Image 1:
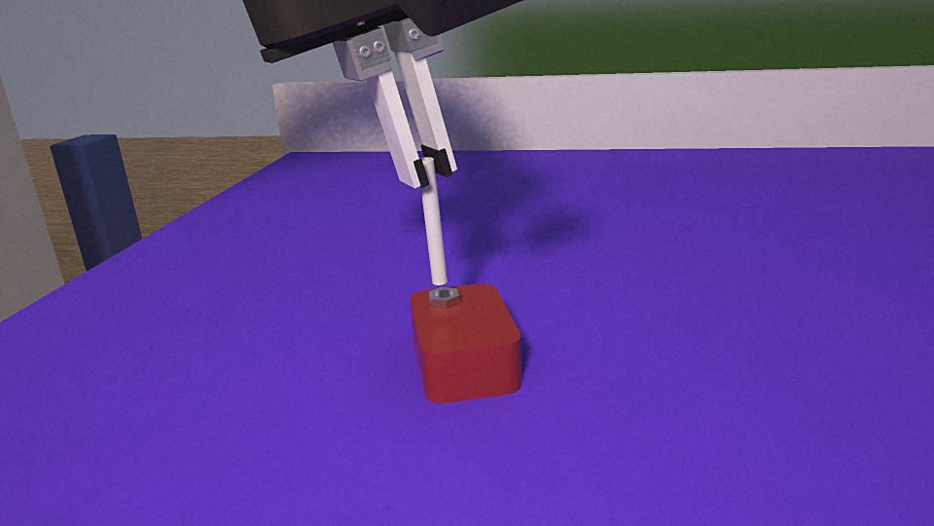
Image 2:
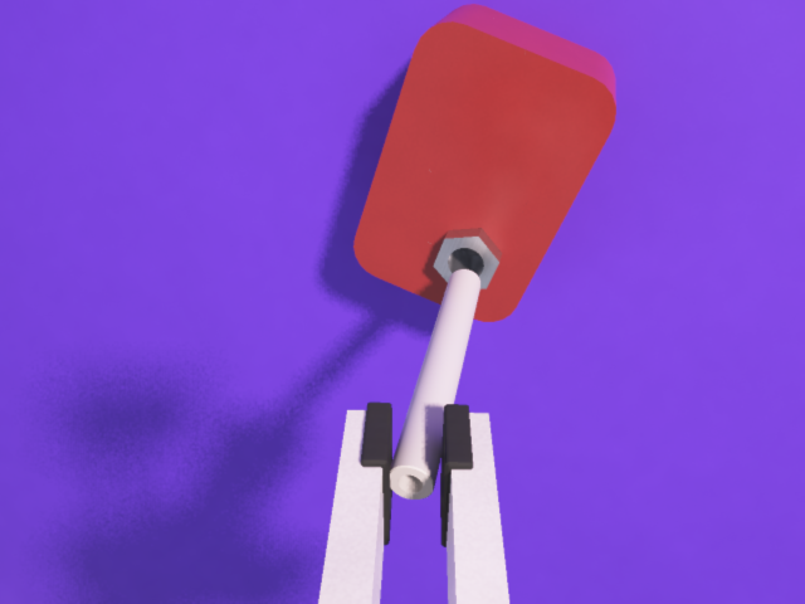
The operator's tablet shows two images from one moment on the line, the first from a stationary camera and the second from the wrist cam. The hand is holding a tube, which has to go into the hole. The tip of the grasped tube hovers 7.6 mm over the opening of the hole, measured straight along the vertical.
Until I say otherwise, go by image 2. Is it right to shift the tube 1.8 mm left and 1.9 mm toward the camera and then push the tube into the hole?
Not yet. Tilt the tube's tail end 3° left, pivoting on its tip. Then make that move, and guide it straight in.
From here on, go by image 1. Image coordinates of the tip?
[439, 281]
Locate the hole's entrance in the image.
[443, 293]
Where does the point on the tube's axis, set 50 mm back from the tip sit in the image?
[431, 207]
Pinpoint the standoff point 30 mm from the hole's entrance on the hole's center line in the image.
[441, 249]
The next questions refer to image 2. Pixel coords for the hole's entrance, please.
[465, 264]
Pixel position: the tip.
[464, 283]
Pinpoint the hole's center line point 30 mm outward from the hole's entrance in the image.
[445, 316]
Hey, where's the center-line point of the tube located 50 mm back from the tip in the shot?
[435, 389]
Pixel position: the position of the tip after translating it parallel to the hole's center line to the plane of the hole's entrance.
[469, 271]
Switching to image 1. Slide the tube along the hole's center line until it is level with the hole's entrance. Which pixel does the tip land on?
[440, 292]
